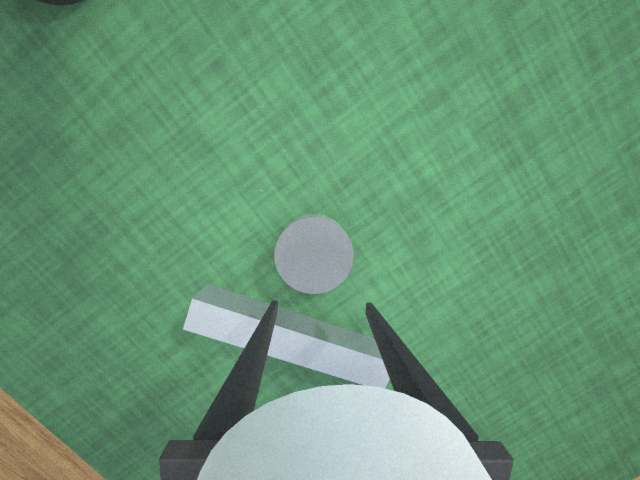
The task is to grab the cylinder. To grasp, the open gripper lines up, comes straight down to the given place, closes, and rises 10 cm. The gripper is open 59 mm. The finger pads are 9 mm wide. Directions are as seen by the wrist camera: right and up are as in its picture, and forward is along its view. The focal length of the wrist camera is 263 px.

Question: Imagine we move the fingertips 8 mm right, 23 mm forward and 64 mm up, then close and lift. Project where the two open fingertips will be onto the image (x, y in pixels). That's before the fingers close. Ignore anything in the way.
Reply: [293, 213] and [370, 216]

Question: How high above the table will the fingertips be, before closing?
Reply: 16 mm

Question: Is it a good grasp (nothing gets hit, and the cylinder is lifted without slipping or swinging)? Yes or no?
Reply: No

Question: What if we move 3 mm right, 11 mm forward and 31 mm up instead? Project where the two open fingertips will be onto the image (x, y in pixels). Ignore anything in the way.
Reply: [283, 258] and [366, 260]

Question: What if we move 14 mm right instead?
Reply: [298, 306] and [386, 308]

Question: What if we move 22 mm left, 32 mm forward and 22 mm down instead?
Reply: [256, 323] and [331, 325]

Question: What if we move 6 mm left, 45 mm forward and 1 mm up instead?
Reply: [279, 291] and [349, 293]

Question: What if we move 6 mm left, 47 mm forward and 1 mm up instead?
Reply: [280, 290] and [349, 292]
